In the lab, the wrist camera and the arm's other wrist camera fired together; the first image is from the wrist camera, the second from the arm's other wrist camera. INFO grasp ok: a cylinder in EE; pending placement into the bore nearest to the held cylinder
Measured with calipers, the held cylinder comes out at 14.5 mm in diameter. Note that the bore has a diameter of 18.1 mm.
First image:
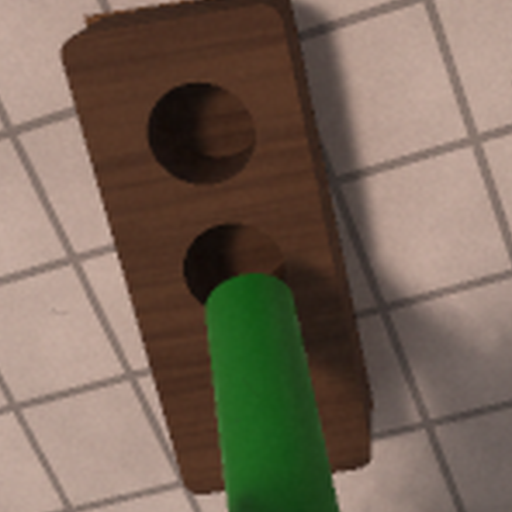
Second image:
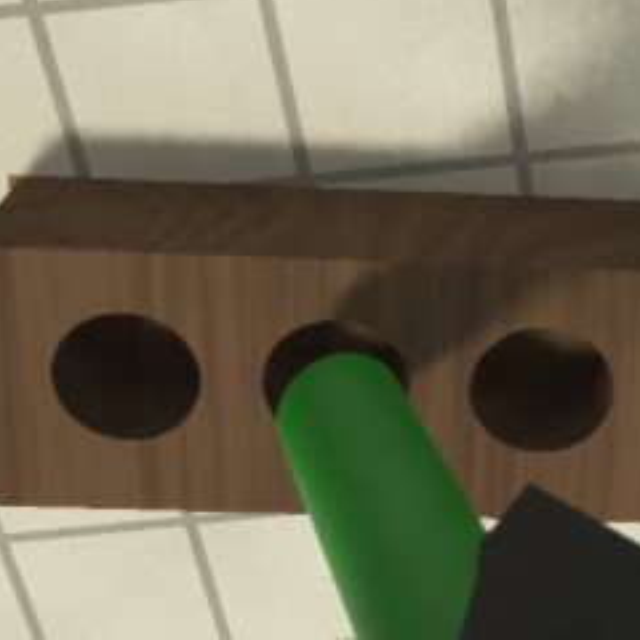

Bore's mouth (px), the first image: (235, 270)
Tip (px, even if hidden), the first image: (248, 301)
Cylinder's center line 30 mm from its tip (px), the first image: (273, 447)
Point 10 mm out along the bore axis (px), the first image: (227, 296)
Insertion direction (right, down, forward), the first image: [-0.04, -0.31, 0.95]
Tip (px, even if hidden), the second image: (338, 408)
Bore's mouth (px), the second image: (335, 384)
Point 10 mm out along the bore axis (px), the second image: (323, 433)
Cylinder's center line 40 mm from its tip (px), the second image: (429, 596)
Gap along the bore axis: 9.7 mm
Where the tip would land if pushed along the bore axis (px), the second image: (349, 361)
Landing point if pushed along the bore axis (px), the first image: (255, 275)
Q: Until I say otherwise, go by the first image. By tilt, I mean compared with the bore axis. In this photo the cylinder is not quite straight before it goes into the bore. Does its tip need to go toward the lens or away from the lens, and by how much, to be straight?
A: Away from the lens, 14°
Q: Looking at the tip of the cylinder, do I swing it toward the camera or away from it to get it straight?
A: Away
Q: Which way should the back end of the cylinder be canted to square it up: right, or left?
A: It should be canted left.
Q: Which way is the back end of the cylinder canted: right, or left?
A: It's canted right.
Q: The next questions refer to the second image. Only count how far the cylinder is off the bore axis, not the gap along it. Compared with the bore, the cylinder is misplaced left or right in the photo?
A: Right
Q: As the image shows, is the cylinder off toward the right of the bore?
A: Yes
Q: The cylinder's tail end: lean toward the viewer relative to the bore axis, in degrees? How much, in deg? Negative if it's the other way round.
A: +13
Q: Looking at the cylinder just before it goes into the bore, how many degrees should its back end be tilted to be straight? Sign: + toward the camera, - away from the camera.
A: -13°
